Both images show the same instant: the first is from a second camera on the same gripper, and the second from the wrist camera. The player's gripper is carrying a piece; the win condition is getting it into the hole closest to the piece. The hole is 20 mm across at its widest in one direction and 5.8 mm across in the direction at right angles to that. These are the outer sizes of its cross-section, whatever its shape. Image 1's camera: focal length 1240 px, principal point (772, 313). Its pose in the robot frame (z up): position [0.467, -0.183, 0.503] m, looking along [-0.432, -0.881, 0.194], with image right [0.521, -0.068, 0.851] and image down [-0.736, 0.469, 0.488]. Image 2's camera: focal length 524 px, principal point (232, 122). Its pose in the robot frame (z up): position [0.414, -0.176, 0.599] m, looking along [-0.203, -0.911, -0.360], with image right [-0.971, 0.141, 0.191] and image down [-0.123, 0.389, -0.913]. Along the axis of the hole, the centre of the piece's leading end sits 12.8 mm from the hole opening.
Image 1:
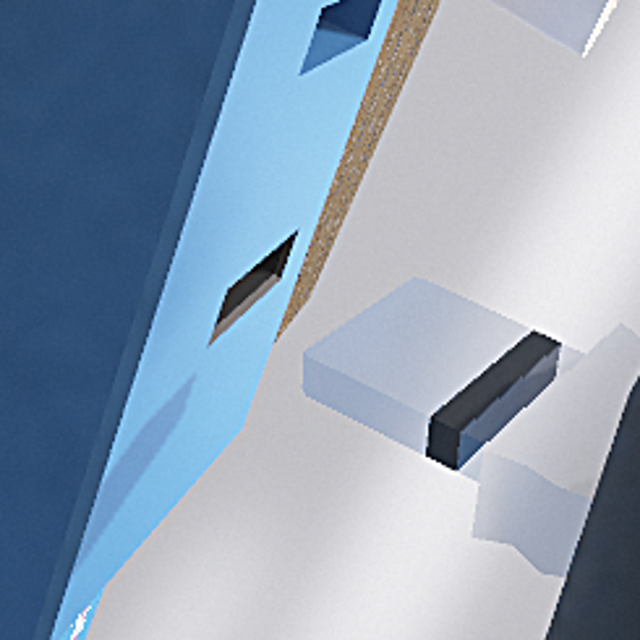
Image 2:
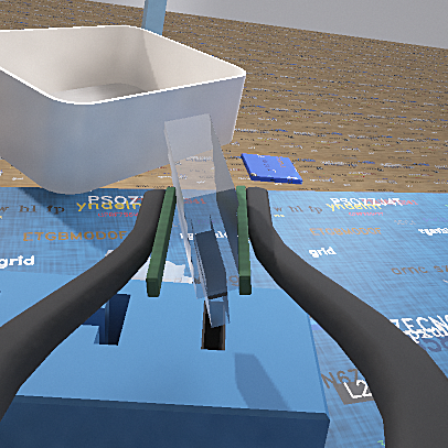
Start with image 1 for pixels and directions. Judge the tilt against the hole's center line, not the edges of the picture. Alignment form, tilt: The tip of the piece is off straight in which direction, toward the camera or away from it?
The tip is off straight by 21° away from the camera.

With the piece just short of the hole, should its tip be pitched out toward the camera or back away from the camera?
Out toward the camera

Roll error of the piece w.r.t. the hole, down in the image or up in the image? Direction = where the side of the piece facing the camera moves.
down

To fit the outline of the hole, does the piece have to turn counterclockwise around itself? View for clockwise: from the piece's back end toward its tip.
no

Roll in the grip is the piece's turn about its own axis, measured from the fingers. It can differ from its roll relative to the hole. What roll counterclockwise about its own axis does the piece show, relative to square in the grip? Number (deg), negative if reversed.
14

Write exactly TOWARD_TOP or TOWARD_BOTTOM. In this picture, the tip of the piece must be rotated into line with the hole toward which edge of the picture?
TOWARD_BOTTOM

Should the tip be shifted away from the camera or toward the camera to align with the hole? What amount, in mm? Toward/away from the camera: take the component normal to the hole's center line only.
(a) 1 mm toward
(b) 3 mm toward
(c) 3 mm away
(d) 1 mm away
c

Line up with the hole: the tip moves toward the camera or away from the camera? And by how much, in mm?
away, 3 mm

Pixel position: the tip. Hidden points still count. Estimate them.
(359, 330)

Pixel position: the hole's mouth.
(256, 284)

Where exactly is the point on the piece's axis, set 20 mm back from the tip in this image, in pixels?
(511, 404)

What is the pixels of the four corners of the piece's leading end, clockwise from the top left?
(303, 351), (412, 277), (409, 312), (302, 389)

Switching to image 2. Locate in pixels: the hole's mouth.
(214, 324)

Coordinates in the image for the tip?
(213, 297)

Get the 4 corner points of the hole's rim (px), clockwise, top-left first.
(206, 302), (223, 303), (222, 348), (203, 347)

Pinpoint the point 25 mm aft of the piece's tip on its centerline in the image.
(208, 249)

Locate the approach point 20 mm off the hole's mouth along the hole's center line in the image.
(218, 272)

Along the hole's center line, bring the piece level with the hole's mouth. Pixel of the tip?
(210, 330)

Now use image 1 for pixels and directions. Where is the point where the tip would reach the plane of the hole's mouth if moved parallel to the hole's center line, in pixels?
(249, 284)
